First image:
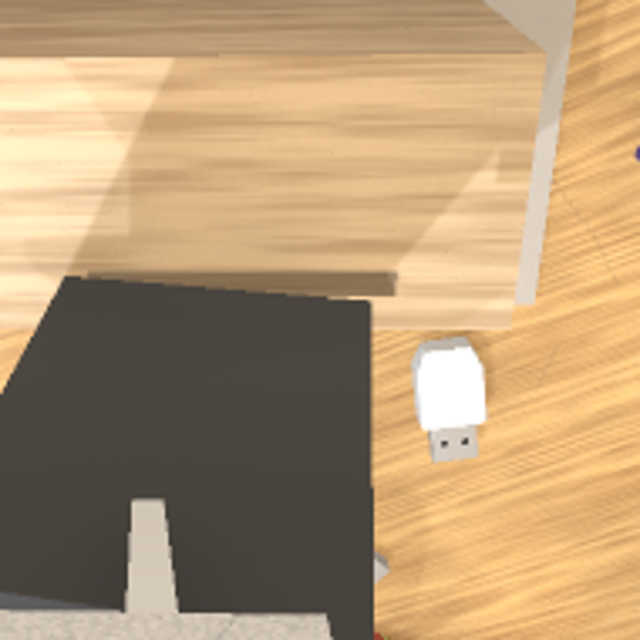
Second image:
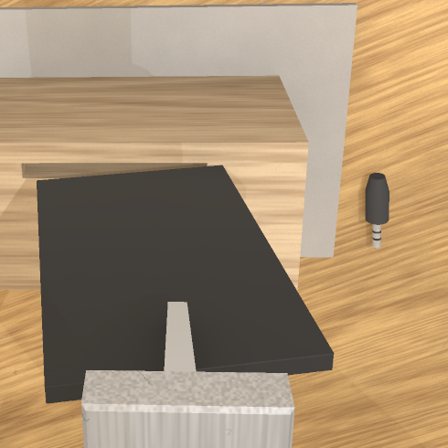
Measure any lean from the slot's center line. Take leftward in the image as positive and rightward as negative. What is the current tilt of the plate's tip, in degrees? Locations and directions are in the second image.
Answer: 10°
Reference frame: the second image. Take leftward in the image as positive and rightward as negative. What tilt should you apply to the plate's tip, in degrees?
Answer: -10°
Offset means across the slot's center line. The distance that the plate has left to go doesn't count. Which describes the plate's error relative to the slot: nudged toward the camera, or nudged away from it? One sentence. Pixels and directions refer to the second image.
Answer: It's nudged toward the camera.
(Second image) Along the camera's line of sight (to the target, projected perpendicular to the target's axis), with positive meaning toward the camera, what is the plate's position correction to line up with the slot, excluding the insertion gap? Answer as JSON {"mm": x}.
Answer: {"mm": -0.9}
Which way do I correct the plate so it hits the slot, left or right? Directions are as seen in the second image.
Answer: left
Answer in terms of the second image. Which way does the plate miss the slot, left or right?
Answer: right
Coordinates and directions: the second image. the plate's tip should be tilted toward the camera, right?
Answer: yes
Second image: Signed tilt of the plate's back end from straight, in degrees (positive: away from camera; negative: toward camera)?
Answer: -2°
